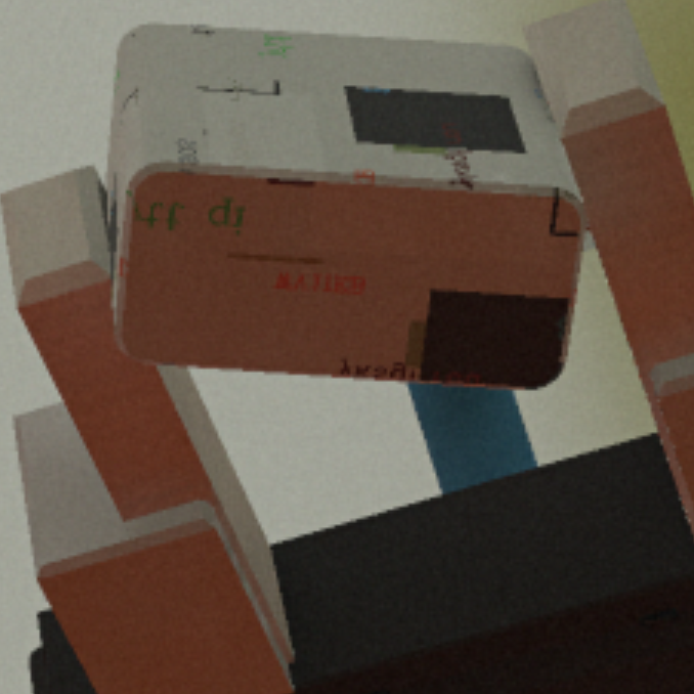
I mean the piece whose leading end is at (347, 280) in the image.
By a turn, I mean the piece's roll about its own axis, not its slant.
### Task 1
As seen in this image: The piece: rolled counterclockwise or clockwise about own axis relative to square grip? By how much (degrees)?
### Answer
23.8 deg clockwise
